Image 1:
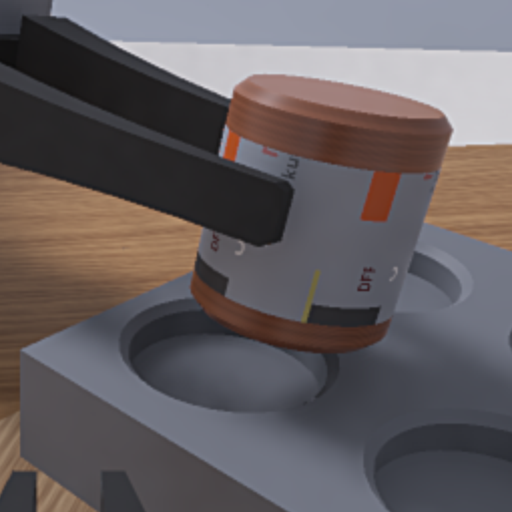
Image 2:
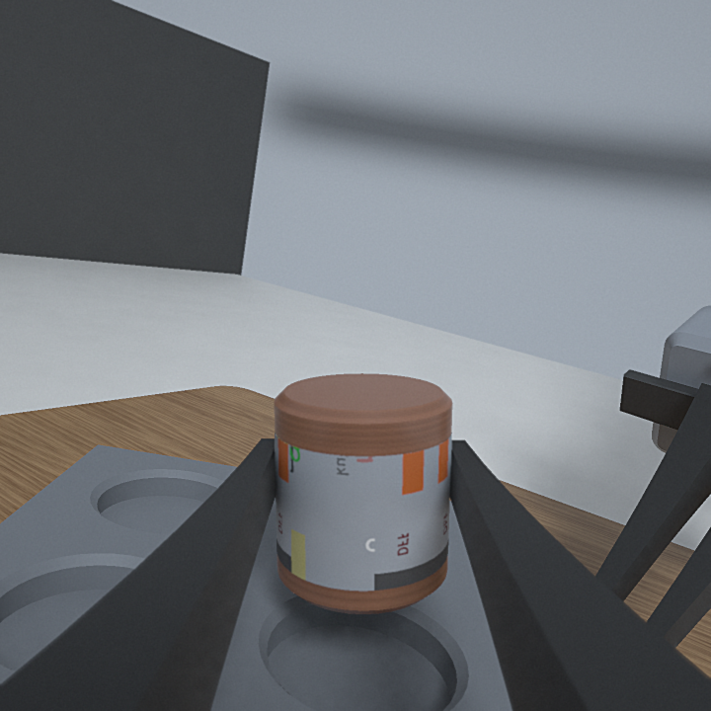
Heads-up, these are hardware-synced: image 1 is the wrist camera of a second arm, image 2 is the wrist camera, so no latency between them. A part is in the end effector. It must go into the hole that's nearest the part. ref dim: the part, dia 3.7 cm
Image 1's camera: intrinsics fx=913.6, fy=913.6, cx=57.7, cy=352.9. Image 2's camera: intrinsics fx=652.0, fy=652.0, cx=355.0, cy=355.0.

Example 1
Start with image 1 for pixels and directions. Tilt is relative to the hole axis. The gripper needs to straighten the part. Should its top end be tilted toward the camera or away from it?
toward
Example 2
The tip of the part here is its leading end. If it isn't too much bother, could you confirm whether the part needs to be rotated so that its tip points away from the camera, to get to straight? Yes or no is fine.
Yes
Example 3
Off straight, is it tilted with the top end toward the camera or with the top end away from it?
Top away
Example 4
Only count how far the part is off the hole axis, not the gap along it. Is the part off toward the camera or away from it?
toward
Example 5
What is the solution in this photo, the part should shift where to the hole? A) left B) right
A
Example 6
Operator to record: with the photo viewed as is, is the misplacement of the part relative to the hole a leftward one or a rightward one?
Rightward
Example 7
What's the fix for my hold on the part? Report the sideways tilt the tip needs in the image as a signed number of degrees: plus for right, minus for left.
5°
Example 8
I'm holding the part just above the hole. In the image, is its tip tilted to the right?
No
